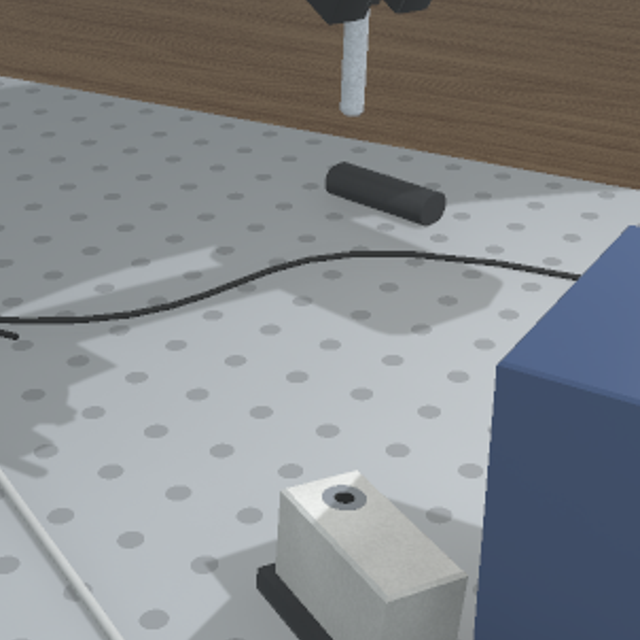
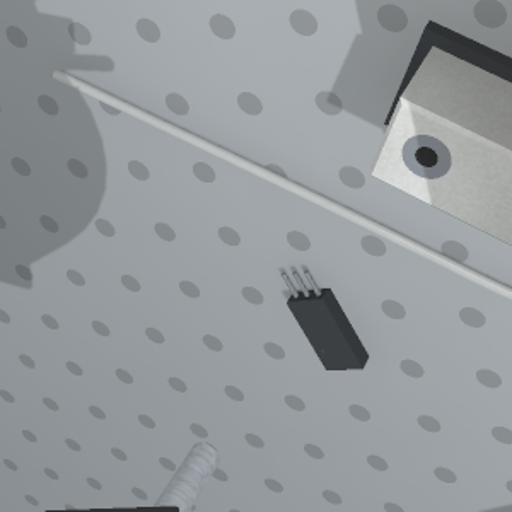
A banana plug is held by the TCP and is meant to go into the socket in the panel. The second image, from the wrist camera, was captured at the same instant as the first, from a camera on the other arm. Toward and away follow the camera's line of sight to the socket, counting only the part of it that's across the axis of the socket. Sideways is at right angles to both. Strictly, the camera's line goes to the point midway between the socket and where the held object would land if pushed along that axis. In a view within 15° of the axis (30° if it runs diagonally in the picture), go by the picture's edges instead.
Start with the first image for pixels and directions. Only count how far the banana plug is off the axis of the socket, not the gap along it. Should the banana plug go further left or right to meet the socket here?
right
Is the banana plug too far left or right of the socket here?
left
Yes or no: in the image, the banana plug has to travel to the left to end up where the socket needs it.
No
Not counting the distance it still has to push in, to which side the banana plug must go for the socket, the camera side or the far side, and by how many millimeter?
To the camera side, 4 mm.
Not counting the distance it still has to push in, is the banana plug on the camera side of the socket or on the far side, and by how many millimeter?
On the far side, 4 mm.
